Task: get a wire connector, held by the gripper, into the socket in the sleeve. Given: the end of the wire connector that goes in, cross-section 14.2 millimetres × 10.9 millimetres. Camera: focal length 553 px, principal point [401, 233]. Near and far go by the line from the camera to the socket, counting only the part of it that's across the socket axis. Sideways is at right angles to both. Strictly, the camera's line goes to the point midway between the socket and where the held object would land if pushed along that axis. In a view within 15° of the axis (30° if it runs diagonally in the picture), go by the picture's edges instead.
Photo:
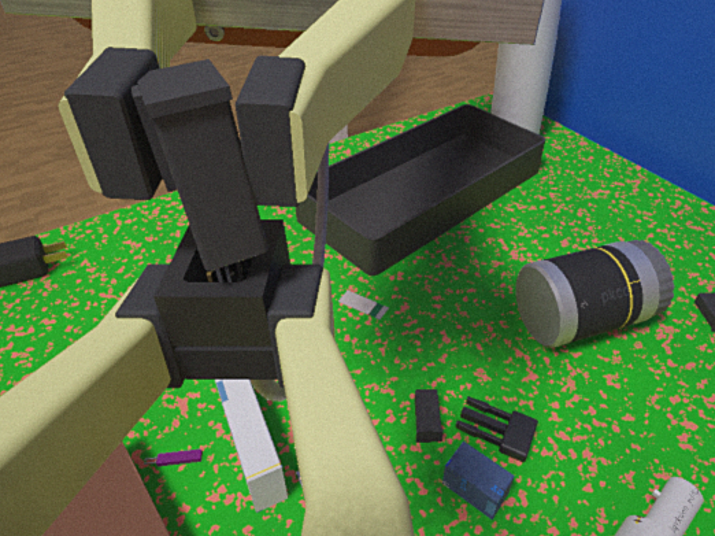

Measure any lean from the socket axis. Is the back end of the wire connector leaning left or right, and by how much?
Left, 2°
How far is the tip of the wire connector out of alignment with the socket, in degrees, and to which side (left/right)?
2 degrees, right
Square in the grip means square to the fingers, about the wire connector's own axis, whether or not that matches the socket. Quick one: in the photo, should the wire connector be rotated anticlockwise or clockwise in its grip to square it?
It should be rotated clockwise in its grip.
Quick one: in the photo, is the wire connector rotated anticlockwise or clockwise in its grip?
It's rotated anticlockwise in its grip.
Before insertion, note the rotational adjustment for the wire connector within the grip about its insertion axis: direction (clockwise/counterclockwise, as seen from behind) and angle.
Clockwise, 26°
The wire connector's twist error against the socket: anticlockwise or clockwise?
The twist error is anticlockwise.
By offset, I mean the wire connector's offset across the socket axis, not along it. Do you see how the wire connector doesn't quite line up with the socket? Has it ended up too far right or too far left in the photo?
It's ended up too far right.
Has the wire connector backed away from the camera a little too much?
No
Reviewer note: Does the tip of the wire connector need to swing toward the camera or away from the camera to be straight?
The tip needs to swing 5° away from the camera.
